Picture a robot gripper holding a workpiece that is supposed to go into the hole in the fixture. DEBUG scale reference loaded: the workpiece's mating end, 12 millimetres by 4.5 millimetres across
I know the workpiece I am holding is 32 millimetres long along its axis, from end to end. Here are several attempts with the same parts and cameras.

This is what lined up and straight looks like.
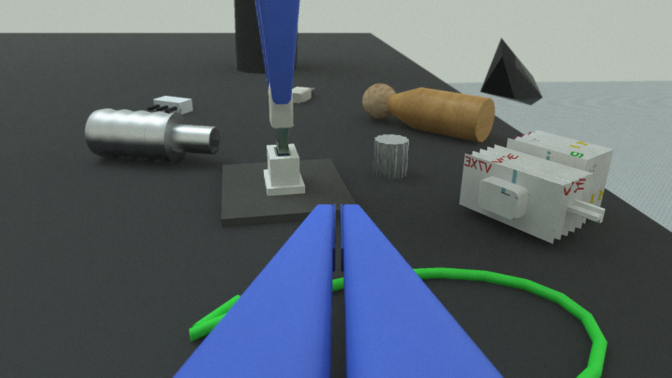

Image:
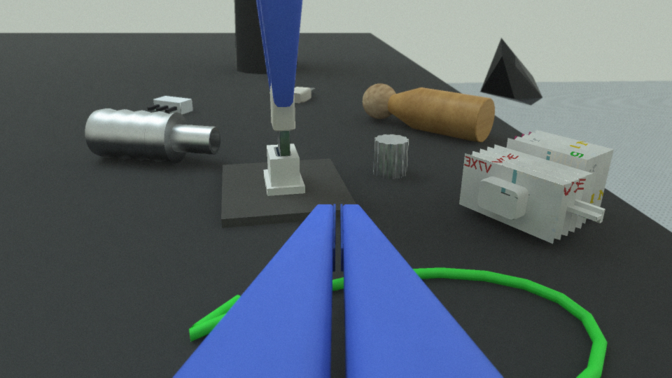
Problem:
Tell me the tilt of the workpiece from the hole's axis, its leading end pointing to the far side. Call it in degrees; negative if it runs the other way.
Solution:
1
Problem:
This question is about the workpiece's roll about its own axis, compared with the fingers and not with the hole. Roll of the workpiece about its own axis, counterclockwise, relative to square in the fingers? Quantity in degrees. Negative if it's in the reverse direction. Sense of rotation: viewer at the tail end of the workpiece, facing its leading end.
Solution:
0
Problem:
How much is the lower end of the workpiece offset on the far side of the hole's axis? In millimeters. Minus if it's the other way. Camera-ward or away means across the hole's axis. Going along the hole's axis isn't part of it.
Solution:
-3

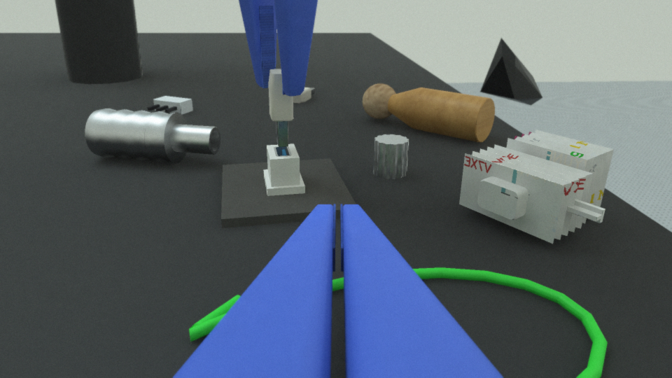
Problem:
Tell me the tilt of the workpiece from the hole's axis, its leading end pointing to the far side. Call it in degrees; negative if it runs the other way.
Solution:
0
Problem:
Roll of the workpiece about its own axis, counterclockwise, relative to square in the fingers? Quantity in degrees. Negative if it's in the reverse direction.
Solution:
-27
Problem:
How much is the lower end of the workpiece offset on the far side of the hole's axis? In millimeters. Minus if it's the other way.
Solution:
0

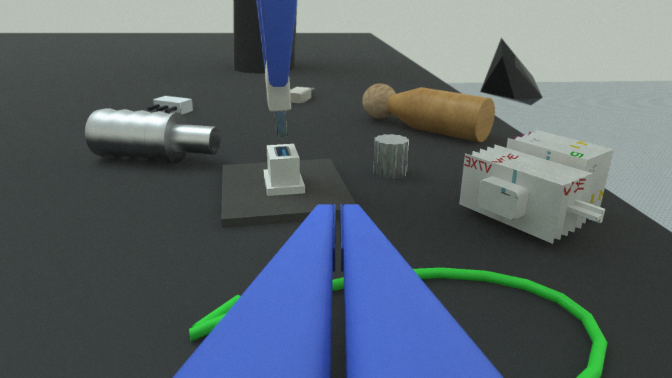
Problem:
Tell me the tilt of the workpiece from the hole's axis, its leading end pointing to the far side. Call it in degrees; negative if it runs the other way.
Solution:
-1
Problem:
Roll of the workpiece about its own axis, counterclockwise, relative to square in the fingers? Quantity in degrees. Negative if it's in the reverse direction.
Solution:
0
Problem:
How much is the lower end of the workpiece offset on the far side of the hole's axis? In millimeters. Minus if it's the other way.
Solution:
2

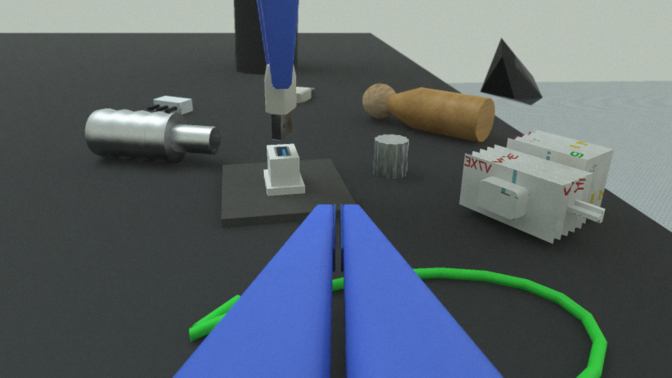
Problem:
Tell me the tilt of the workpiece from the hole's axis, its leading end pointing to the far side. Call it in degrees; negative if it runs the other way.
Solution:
6
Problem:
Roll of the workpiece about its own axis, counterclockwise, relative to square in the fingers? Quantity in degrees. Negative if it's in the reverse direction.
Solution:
-30
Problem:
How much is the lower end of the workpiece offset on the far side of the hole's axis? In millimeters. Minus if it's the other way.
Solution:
-2

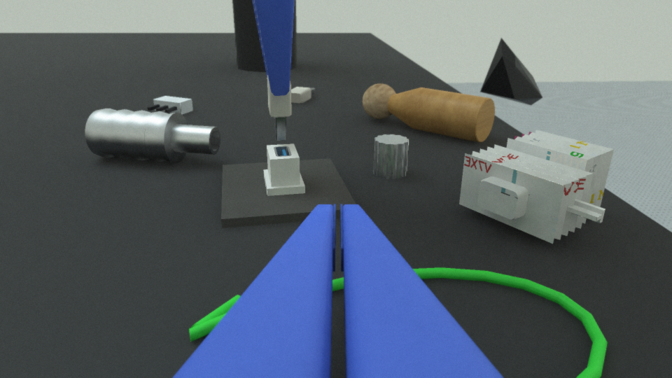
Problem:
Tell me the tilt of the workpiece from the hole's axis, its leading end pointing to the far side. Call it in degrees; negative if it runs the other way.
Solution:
10
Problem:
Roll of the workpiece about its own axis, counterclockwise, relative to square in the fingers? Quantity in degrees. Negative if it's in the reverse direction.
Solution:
0
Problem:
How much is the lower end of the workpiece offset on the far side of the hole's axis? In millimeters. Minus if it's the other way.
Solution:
10

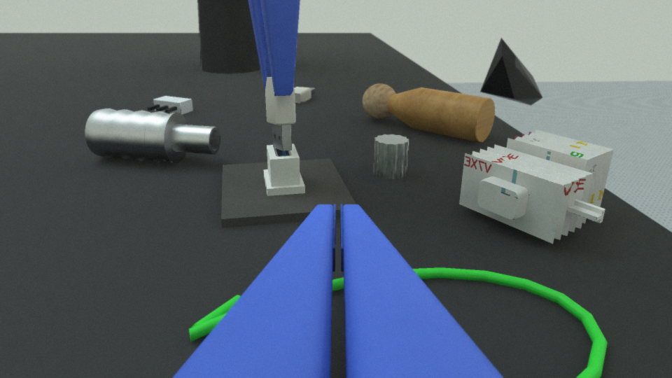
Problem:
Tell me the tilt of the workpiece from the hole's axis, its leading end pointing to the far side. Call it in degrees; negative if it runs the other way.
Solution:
-9
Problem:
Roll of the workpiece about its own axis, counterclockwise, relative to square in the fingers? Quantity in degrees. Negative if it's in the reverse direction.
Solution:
11
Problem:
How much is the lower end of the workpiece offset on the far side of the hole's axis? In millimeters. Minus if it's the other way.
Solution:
0

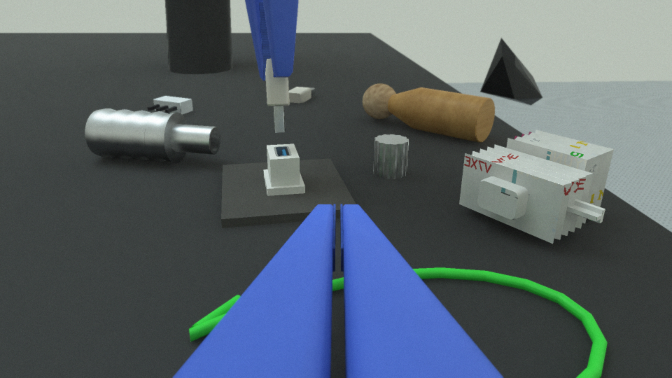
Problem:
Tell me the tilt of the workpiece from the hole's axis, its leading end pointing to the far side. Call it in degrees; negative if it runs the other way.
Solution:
-15
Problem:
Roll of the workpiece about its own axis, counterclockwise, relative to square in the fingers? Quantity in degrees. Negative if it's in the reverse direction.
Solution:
-19
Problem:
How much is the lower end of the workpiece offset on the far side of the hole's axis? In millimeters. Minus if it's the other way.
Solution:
3
